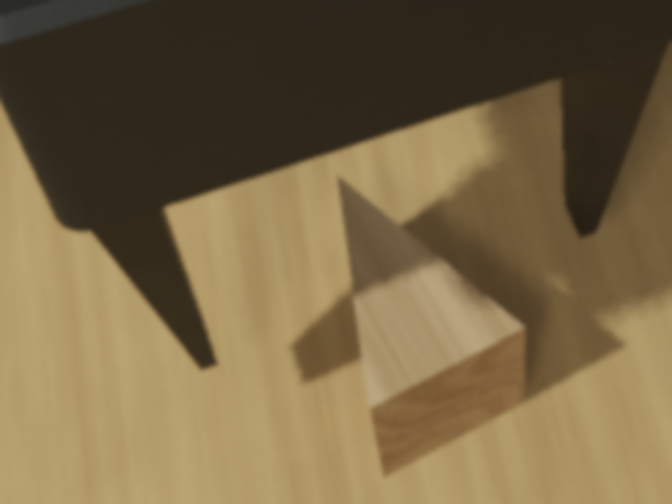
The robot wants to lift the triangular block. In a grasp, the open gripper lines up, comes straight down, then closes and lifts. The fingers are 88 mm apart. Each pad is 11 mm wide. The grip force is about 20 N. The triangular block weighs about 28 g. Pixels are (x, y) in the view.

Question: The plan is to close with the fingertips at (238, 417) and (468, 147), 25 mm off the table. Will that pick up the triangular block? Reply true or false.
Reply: true
